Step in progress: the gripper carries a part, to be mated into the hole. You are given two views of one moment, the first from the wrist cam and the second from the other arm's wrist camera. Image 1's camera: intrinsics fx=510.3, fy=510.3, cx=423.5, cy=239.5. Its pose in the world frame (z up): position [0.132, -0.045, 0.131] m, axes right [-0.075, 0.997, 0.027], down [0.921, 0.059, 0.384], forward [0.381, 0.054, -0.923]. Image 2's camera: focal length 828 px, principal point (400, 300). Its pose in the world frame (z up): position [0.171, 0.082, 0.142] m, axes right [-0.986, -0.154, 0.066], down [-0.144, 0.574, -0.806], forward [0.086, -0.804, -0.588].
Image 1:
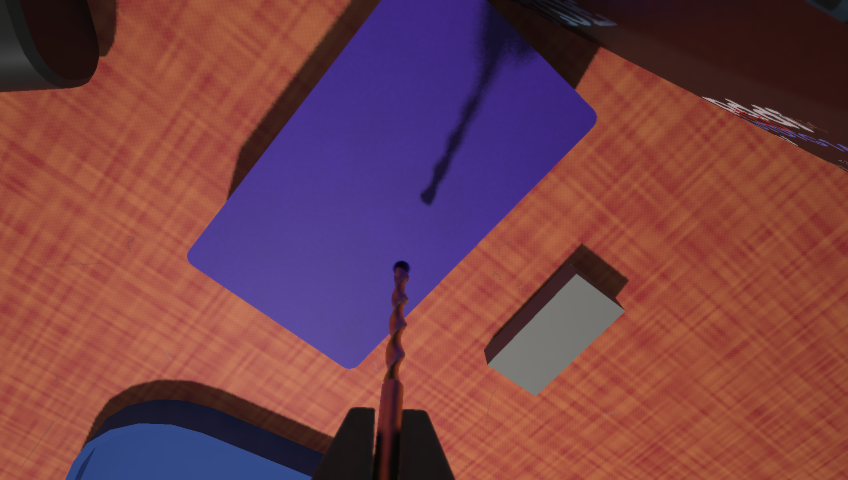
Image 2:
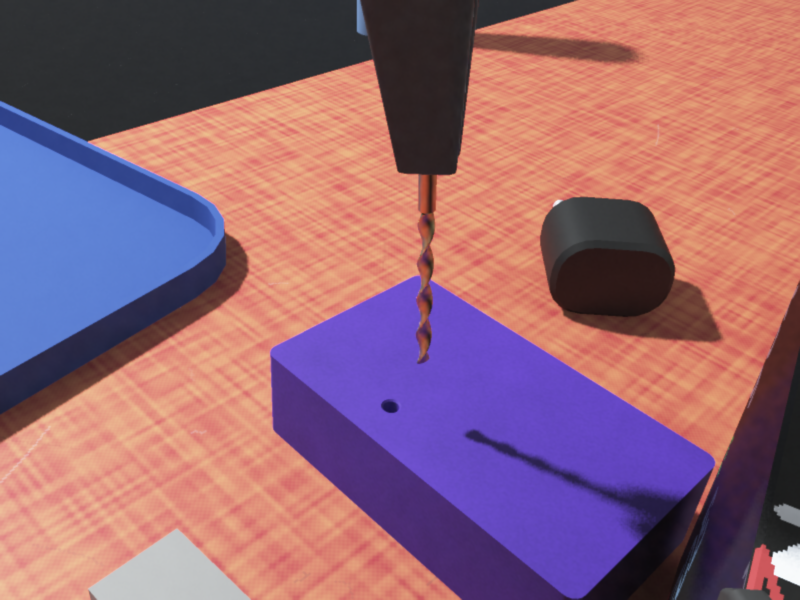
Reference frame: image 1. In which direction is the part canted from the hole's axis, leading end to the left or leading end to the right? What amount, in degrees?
1.6 degrees right

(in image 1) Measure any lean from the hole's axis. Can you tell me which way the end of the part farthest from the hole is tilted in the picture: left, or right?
Left

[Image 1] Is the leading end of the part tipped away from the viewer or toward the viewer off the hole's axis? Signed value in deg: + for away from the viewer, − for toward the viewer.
-3.8

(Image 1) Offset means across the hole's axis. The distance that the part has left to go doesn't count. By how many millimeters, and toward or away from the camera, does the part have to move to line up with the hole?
6 mm away from the camera.

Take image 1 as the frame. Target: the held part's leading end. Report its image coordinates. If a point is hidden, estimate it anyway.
(402, 272)

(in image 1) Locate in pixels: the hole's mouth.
(401, 268)

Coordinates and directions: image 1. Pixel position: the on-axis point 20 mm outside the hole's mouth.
(400, 312)

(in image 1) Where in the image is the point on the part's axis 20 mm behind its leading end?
(397, 331)

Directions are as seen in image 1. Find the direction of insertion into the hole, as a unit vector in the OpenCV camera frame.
[-0.03, -0.38, 0.92]

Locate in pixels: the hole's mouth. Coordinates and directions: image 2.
(391, 405)

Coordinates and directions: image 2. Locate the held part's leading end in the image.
(423, 360)

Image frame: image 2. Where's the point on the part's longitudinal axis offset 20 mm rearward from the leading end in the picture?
(425, 274)

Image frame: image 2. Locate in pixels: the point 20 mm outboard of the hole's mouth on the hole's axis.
(397, 330)

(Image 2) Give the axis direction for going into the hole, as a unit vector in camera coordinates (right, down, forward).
[-0.07, 0.81, 0.59]

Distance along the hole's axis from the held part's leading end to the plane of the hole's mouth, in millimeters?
14 mm

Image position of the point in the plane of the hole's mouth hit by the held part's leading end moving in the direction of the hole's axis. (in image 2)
(417, 410)

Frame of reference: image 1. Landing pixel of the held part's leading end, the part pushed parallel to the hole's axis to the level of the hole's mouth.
(403, 246)
